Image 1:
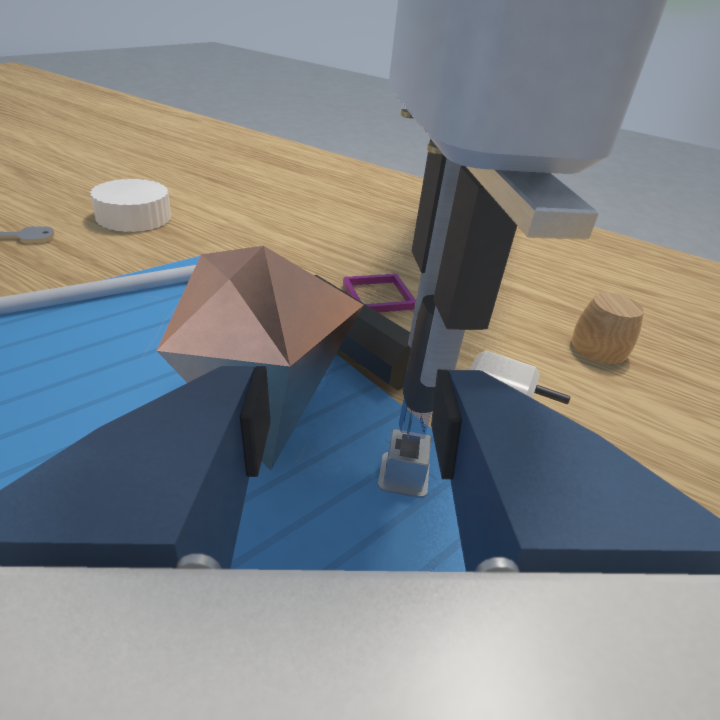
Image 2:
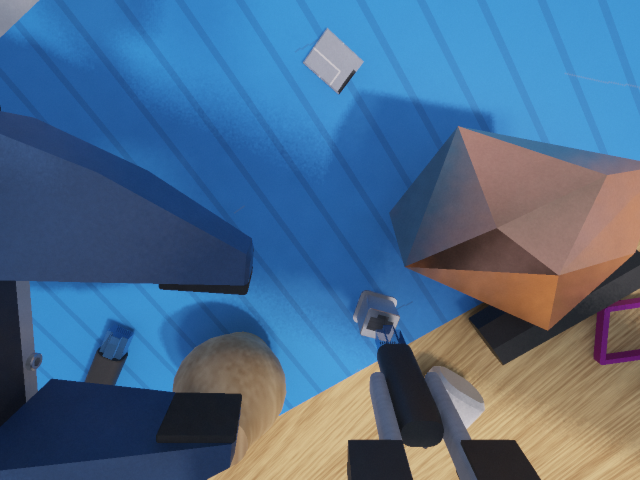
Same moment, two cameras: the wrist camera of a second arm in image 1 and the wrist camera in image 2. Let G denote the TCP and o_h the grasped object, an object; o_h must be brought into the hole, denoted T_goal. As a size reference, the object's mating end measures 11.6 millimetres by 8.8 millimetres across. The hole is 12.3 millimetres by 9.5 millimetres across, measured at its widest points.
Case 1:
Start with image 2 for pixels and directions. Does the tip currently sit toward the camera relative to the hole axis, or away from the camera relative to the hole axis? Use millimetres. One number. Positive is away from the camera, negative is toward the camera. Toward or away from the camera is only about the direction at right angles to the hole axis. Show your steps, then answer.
Image 2: tip at (387, 334), hole at (380, 325)
Image 1: tip at (413, 428), hole at (410, 446)
Let g be the gap along the axis, d the offset away from image 2's camera, and s the offset to the right in image 2
s ≈ 2.0 mm
In image 2 it looks 5.1 mm out along the axis: 0.54 g + 0.84 d - 0.01 s = 5.1
In image 1 it looks -0.2 mm across the axis (right is positive): 0.77 d - 0.64 s = -0.2
Solving: g = 7.3 mm, d = 1.4 mm
=> 1.4

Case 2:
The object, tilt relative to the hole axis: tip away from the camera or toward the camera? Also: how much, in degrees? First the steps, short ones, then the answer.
Tip at (387, 334)
50 mm back along its center line: (416, 418)
If it were straight, that would be at (416, 418)
The difference has a component of 0.0 px away from the camera
At about 2.37 px/mm, that's 0.0 / 2.37 = 0.0 mm
Its back end leans asin(0.0 / 50) = 0° that way
=> 0 degrees

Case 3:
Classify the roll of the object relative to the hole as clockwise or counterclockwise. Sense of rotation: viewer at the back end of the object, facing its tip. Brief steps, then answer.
Across its tip, its midline runs from (375, 334) to (399, 334)
Matched to the hole, that would run from (376, 332) to (398, 337)
So it's rolled about 16° counterclockwise
=> Counterclockwise

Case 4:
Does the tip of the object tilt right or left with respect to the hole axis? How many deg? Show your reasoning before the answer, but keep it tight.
Tip at (387, 334)
50 mm back along its center line: (416, 418)
If it were straight, that would be at (416, 418)
The difference has a component of 0.0 px right
At about 3.0 px/mm, that's 0.0 / 3.0 = 0.0 mm
Its back end leans asin(0.0 / 50) = 0° that way
=> 0 degrees
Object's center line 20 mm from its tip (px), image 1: (421, 389)
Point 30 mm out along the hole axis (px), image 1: (422, 388)
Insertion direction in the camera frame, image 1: [-0.09, 0.79, 0.60]
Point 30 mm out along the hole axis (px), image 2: (392, 364)
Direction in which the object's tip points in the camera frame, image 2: [0.00, -0.29, 0.96]
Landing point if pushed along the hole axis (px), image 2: (384, 326)
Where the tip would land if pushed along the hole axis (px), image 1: (410, 441)

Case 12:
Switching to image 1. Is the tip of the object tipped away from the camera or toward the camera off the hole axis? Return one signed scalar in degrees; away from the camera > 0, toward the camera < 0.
0

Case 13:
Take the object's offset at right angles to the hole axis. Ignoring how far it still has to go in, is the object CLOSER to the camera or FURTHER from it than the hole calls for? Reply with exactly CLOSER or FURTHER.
FURTHER

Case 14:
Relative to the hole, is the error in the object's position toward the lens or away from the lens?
Away from the lens
